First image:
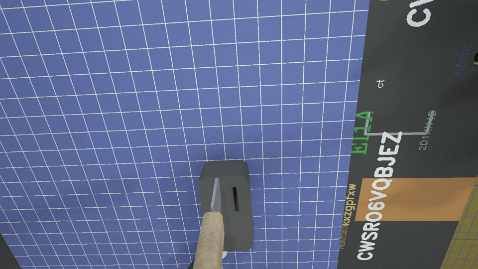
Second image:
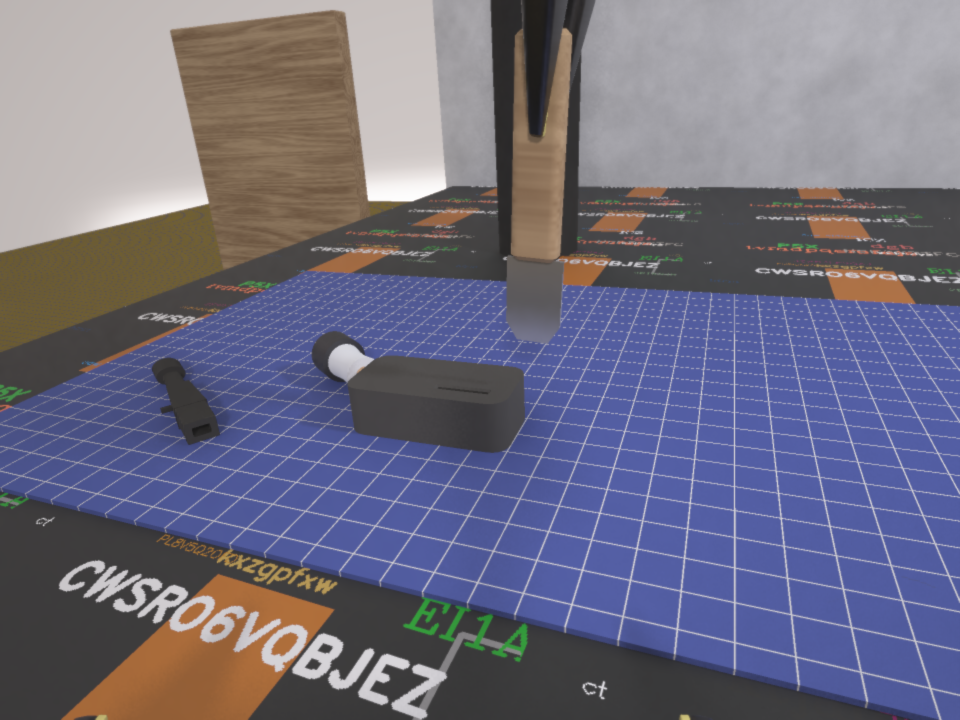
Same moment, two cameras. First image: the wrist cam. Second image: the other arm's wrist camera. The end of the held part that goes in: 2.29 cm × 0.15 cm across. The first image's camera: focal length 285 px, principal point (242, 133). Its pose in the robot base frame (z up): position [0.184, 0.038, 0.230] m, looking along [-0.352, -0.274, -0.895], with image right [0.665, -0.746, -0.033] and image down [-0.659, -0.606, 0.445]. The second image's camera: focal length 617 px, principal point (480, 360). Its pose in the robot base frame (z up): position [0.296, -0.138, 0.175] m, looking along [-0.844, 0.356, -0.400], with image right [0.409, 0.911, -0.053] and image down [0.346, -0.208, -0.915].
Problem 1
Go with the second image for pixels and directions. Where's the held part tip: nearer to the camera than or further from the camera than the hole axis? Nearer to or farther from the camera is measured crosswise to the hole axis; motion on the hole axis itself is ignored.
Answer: nearer
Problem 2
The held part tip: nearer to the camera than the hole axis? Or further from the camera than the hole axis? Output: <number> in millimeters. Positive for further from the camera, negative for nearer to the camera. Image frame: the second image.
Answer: -3.6
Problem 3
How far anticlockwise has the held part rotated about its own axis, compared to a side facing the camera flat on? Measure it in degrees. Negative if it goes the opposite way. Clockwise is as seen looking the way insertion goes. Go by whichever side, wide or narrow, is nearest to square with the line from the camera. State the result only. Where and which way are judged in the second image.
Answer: -16
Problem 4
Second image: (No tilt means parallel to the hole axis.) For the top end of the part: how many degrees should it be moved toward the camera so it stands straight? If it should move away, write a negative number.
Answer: -3°
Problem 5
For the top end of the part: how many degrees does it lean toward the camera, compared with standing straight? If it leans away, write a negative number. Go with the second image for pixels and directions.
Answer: +3°
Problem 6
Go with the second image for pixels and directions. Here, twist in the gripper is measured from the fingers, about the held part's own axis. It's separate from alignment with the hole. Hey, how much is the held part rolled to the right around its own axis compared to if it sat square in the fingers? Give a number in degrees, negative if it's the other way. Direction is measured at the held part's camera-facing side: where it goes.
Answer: 3
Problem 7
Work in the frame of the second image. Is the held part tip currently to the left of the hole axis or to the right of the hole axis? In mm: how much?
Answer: right, 31.2 mm
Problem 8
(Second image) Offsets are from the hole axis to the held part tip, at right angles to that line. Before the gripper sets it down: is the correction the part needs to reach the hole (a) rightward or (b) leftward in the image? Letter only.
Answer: b
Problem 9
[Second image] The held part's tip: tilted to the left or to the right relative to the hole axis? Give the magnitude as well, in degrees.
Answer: left, 3°
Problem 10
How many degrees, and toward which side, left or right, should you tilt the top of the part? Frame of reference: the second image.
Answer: 3 degrees, left
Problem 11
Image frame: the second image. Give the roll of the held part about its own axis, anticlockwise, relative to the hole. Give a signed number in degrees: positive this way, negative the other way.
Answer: -2
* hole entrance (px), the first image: (235, 200)
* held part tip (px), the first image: (219, 186)
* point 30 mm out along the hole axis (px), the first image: (233, 229)
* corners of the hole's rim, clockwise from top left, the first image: (232, 187), (235, 187), (238, 212), (235, 212)
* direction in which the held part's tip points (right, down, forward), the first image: [0.00, -0.38, 0.92]
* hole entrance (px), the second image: (461, 389)
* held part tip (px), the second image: (532, 341)
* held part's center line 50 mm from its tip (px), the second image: (536, 222)
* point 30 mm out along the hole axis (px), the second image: (457, 325)
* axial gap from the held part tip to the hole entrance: 22.6 mm
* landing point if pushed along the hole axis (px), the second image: (533, 389)
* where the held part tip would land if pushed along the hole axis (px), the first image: (222, 167)
